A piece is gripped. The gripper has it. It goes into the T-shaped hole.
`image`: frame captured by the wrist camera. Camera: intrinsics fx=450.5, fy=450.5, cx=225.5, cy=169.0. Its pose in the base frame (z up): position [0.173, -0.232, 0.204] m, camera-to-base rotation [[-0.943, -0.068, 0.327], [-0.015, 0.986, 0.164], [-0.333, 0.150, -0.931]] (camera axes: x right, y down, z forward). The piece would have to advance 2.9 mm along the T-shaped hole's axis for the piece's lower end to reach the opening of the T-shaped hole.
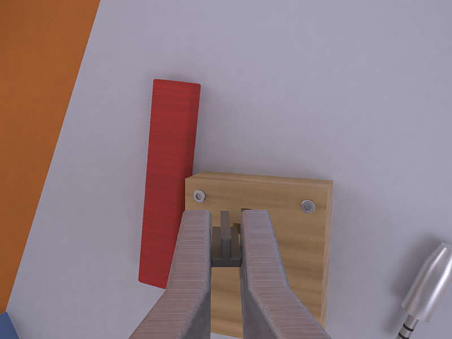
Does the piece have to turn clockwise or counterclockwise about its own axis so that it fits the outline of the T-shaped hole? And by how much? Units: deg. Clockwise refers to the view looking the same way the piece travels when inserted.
clockwise, 1 degree
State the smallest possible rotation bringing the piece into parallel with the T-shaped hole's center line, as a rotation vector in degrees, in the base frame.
[-1, 21, 0]
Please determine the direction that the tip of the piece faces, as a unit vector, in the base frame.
[0.35, 0.02, -0.94]
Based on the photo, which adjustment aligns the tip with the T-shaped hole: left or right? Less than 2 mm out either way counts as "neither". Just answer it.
right
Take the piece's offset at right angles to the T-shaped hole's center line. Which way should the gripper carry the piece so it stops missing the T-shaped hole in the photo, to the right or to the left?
It should carry it to the right.
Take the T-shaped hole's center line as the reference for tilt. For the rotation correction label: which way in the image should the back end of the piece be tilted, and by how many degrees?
Left, 21°
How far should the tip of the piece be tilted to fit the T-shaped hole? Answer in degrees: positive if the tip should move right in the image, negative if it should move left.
+21°
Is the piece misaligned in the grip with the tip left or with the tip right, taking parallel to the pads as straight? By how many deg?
0 degrees
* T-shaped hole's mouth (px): (246, 221)
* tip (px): (224, 222)
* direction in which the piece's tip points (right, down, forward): [-0.02, -0.14, 0.99]
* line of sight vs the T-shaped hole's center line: 23 degrees
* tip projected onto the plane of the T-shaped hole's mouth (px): (227, 220)
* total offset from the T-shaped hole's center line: 6.6 mm
